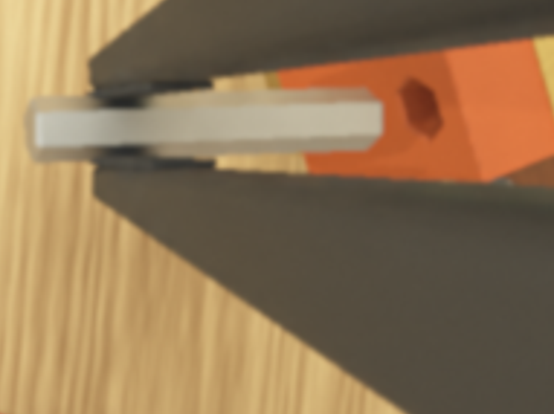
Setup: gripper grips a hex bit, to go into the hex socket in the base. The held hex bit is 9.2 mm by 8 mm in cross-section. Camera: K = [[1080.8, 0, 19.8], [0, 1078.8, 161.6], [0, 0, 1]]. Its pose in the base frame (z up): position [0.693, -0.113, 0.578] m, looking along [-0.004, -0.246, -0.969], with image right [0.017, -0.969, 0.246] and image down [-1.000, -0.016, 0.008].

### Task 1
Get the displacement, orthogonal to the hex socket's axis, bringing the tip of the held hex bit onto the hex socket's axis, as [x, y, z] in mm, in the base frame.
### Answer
[-1.1, -0.4, 1.1]

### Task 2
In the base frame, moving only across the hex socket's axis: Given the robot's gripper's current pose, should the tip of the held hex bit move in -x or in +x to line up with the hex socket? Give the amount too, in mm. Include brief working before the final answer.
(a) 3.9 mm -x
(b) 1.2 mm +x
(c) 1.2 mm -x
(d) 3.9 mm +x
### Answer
Move down in the image ≈ 1.4 mm, along [-0.92, -0.34, 0.17]
Move away from the camera ≈ -0.8 mm, along [-0.16, -0.06, -0.98]
x: 1.4 × -0.92 + -0.8 × -0.16 = -1.2 mm
Answer: c

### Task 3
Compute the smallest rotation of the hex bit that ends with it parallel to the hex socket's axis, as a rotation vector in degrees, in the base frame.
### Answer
[1, 0, 17]

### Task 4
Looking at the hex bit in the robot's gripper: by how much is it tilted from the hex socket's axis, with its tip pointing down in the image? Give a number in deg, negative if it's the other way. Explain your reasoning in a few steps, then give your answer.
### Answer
Tip at [369, 118]
50 mm back along its center line: [41, 129]
If it were straight, that would be at [62, 235]
The difference has a component of 105.8 px up in the image
At about 7.29 px/mm, that's 105.8 / 7.29 = 14.5 mm
Its rear end leans asin(14.5 / 50) = 17° that way, so its tip points down in the image
Answer: 17

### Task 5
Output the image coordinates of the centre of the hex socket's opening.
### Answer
[419, 109]

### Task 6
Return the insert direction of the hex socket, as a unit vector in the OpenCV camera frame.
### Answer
[0.92, -0.33, 0.23]

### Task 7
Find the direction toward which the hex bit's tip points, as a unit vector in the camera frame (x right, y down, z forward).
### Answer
[0.97, -0.04, 0.23]

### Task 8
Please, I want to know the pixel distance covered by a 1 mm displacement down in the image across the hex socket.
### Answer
6.8

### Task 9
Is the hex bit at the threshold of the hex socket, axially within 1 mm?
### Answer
no

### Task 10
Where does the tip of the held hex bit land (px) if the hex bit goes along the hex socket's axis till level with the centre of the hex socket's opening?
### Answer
[412, 102]

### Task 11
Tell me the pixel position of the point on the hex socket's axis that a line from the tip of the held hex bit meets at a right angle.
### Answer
[376, 125]

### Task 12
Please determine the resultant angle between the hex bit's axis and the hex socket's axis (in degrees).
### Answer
17°
